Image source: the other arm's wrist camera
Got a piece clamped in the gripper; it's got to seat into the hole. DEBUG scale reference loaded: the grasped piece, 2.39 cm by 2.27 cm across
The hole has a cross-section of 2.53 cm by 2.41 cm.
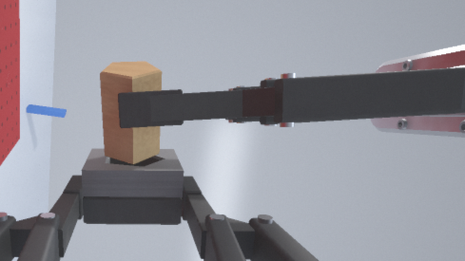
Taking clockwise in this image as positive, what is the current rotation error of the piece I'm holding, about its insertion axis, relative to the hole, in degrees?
+14.4°
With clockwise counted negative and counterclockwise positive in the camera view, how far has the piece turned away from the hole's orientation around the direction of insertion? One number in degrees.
-14.4°
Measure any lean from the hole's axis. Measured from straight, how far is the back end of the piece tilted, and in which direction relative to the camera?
14.3°, toward the camera
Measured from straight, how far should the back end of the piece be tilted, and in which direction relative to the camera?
14.3°, away from the camera
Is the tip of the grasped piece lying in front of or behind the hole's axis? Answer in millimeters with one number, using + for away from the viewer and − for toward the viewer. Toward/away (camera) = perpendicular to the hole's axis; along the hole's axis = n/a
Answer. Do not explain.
0
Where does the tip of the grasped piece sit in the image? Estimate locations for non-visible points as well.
[131, 151]
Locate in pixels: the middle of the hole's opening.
[132, 158]
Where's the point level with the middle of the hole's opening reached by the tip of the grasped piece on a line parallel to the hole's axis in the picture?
[131, 158]
